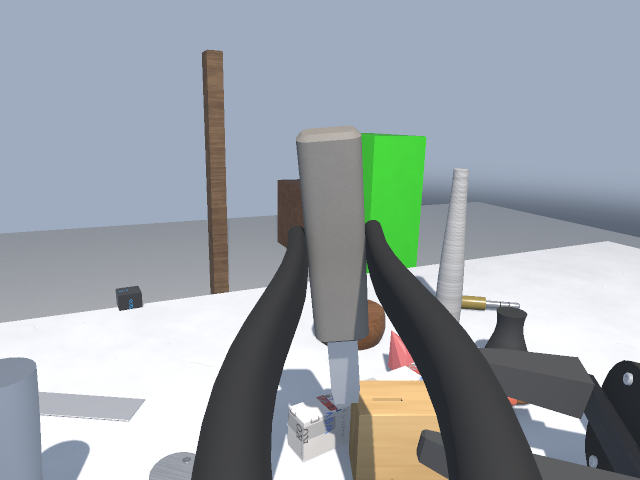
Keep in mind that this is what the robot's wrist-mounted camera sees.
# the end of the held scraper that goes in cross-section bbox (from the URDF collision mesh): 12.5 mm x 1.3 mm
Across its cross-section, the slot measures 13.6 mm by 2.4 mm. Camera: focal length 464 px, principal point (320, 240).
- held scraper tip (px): (346, 403)
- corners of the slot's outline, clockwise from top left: (372, 397), (401, 397), (402, 400), (372, 401)
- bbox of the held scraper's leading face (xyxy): [334, 401, 358, 404]
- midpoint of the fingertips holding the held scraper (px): (335, 241)
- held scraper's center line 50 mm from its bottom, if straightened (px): (351, 297)
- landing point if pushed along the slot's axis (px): (346, 404)

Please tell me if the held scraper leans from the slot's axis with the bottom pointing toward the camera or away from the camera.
away

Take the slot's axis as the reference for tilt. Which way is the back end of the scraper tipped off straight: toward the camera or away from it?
The back end is tipped toward the camera.

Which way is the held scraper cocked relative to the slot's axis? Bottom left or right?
right

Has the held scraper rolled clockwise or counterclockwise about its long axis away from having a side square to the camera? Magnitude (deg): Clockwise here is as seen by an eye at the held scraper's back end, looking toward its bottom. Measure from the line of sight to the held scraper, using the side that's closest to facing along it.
counterclockwise, 1°

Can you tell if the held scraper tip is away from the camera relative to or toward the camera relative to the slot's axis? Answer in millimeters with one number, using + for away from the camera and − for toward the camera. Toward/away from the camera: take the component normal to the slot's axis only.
-7.0

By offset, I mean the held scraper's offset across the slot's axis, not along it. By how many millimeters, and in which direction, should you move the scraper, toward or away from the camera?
7.0 mm away from the camera

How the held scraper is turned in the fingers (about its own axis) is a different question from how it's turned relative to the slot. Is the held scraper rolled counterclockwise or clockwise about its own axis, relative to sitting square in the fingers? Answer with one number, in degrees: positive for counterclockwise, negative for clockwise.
0
